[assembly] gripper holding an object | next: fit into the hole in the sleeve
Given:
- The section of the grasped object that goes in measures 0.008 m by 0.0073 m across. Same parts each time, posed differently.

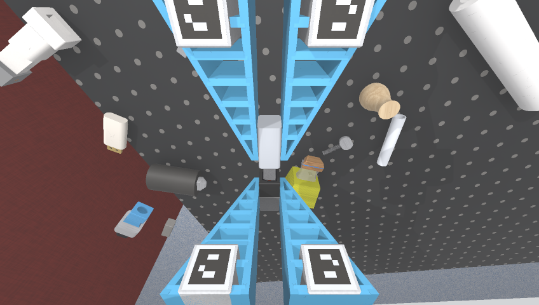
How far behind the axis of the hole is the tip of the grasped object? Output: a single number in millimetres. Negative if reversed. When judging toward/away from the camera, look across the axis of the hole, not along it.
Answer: 0.0

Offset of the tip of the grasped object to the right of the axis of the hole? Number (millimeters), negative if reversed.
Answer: 0.0
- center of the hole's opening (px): (269, 175)
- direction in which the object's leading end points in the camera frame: [0.00, 0.78, 0.62]

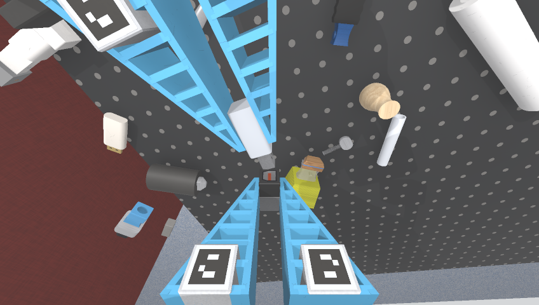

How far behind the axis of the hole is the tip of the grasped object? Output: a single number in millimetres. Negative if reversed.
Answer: -3.5

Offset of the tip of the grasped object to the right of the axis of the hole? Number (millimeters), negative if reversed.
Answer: -0.2
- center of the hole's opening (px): (269, 175)
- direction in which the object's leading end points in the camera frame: [0.34, 0.76, 0.56]

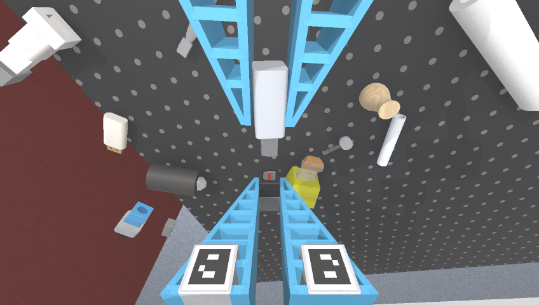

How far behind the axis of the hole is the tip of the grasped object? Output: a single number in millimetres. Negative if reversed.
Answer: -13.0

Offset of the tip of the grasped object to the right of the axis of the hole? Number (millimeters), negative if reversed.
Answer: -0.4
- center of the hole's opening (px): (269, 175)
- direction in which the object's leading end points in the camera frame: [0.00, 0.78, 0.62]

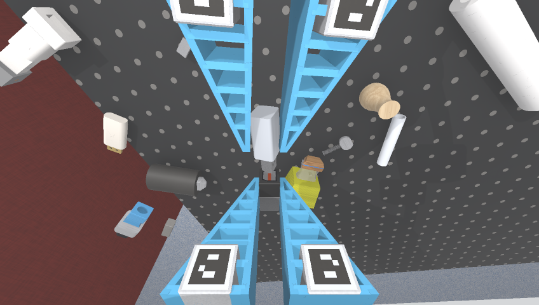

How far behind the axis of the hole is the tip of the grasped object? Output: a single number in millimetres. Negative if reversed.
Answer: 2.1

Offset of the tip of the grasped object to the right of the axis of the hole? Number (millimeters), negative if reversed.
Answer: -0.3
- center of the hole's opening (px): (269, 175)
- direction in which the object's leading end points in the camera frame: [0.06, 0.79, 0.61]

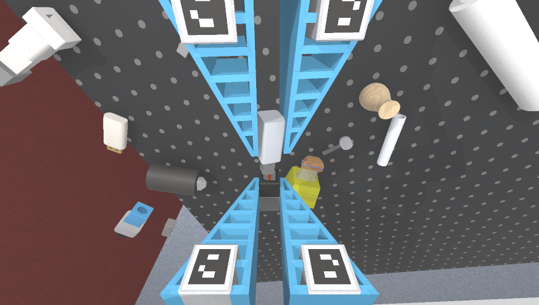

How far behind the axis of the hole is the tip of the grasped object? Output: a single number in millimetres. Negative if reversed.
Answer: 3.3

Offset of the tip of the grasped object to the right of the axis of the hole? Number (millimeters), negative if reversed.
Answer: -1.8
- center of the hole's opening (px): (269, 175)
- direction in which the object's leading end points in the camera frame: [-0.07, 0.80, 0.60]

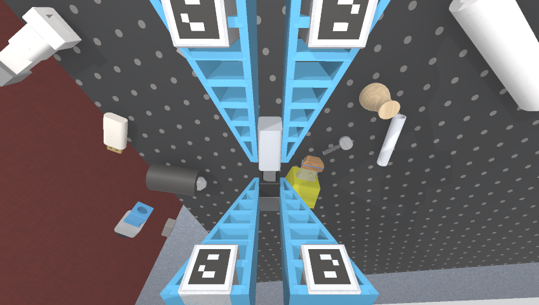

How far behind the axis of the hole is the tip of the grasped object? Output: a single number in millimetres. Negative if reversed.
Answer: -1.4

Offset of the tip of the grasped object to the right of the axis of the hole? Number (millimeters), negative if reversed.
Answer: 0.0
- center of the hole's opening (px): (269, 175)
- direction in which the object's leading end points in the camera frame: [-0.01, 0.77, 0.64]

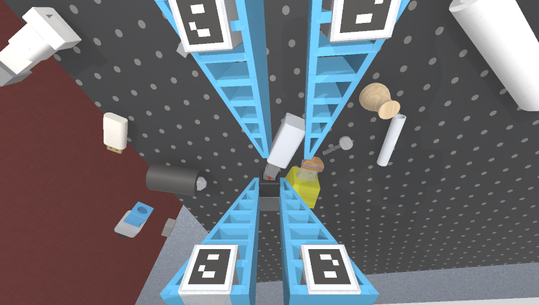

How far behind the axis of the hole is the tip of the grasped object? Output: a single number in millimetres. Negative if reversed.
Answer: 1.5

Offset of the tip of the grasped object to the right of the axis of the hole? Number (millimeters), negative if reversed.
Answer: 0.4
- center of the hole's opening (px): (269, 175)
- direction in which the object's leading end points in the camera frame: [-0.35, 0.74, 0.58]
